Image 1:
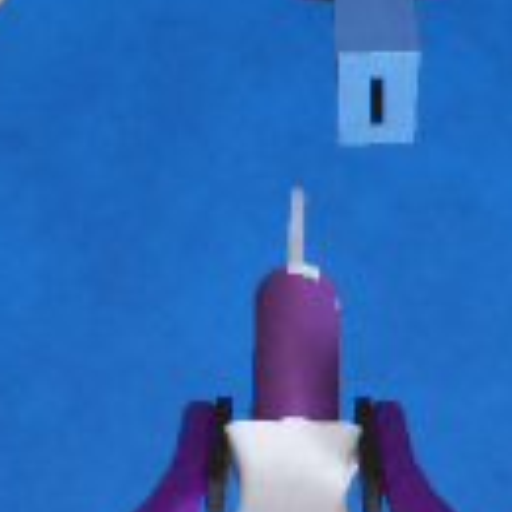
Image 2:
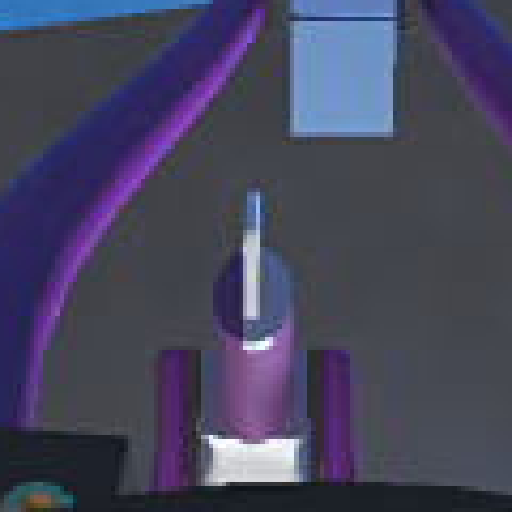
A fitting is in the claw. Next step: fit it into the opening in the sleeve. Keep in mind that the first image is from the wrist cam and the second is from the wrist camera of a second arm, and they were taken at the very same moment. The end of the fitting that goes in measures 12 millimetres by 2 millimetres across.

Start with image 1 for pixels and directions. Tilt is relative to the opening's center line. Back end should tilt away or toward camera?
toward
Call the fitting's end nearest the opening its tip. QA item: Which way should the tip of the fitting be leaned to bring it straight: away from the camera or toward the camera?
The tip should be leaned 3° away from the camera.
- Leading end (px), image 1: (297, 206)
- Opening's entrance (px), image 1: (376, 101)
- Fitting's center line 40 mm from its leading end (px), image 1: (293, 455)
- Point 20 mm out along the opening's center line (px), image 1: (382, 203)
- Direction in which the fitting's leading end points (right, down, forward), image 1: [0.04, -0.84, 0.54]
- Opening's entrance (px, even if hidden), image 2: (342, 94)
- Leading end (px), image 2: (252, 211)
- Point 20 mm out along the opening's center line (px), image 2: (340, 210)
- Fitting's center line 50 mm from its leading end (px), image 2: (255, 438)
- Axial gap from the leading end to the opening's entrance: 20.4 mm
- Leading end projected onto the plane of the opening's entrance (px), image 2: (249, 92)
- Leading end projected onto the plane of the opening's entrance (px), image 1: (297, 103)
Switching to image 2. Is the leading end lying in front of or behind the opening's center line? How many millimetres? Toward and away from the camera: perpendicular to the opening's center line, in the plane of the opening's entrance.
Behind, 0.4 mm
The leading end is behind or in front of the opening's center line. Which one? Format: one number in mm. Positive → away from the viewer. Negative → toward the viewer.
0.4
